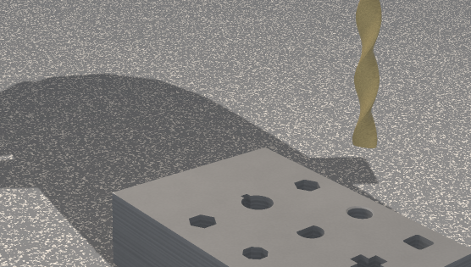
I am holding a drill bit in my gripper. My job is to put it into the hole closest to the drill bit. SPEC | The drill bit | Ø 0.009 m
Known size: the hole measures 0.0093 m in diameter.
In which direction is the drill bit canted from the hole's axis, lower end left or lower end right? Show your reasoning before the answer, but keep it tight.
Lower end at [364, 145]
30 mm back along its center line: [367, 65]
If it were straight, that would be at [372, 65]
The difference has a component of 5.0 px left
At about 2.89 px/mm, that's 5.0 / 2.89 = 1.7 mm
Its top leans asin(1.7 / 30) = 3° that way, so its lower end points right
So: Right

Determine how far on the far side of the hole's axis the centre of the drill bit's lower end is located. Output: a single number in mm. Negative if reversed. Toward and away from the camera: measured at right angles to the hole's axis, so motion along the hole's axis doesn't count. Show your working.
Lower end at [364, 145], hole at [360, 212]
Gap along the axis ≈ 25.1 mm
Pushed straight in, it lands at [358, 208]
Its miss has a component of 3.9 px away from the camera
Scale that way ≈ 1.21 px/mm
Offset = 3.9 / 1.21 = 3.2 mm
So: 3.2
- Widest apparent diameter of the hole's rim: 25 px
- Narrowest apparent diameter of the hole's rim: 11 px
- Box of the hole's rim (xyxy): [347, 206, 372, 218]
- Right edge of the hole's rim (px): [372, 213]
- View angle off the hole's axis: 64 degrees
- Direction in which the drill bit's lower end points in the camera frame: [-0.02, 0.92, 0.39]
